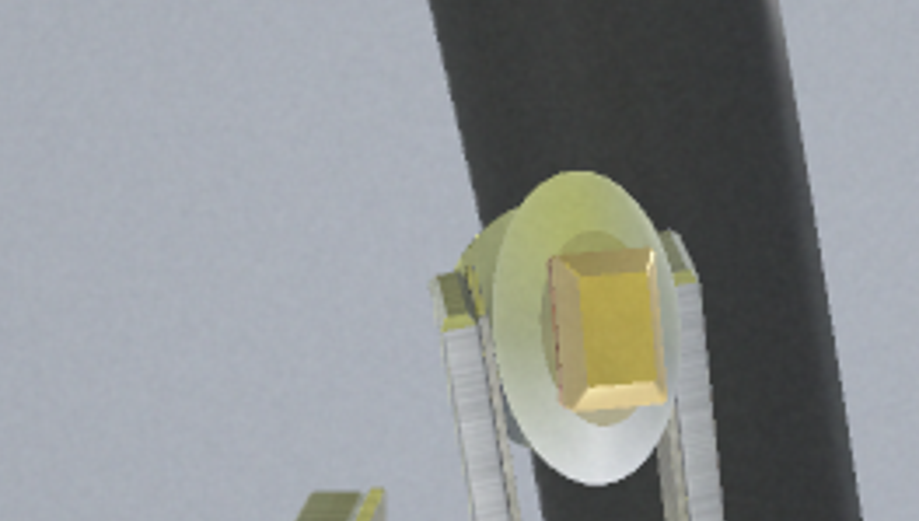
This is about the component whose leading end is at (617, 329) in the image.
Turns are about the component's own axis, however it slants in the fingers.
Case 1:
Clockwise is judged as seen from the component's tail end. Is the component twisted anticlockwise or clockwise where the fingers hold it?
Anticlockwise
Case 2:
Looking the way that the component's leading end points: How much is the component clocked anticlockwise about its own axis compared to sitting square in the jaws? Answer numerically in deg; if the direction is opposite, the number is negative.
6
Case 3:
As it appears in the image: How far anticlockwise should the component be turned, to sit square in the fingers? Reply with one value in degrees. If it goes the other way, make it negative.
6
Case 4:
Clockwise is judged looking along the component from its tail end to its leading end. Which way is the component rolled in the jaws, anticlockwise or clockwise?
Anticlockwise
